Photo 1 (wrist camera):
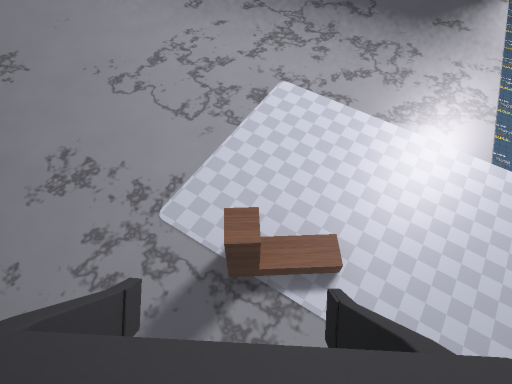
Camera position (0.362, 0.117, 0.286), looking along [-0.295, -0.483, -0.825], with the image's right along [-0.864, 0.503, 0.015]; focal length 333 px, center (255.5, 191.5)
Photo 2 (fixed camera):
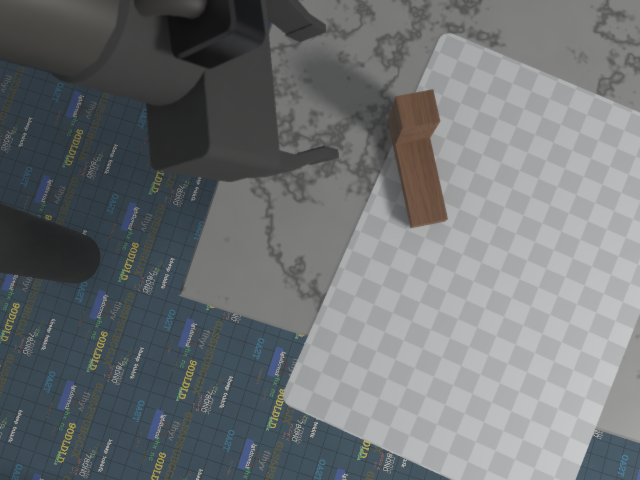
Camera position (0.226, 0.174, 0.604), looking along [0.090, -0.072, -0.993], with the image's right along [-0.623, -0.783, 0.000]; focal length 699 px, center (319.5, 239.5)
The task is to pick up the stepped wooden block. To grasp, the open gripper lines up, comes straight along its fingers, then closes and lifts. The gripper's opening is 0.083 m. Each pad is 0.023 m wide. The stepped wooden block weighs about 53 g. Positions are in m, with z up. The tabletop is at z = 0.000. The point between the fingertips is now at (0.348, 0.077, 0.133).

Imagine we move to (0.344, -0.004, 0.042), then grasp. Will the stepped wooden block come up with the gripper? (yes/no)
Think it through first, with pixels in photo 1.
Open fingertips: (143, 244) and (246, 249)
Their height above the table: 0.042 m
Way in: a finger hits the stepped wooden block at (246, 243).
Answer: no

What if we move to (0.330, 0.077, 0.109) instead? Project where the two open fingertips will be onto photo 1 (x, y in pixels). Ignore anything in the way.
(187, 299) and (345, 307)

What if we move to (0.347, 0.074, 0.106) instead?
(155, 312) and (314, 320)

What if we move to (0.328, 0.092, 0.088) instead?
(206, 331) and (356, 340)

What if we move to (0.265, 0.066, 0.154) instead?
(287, 184) and (458, 192)
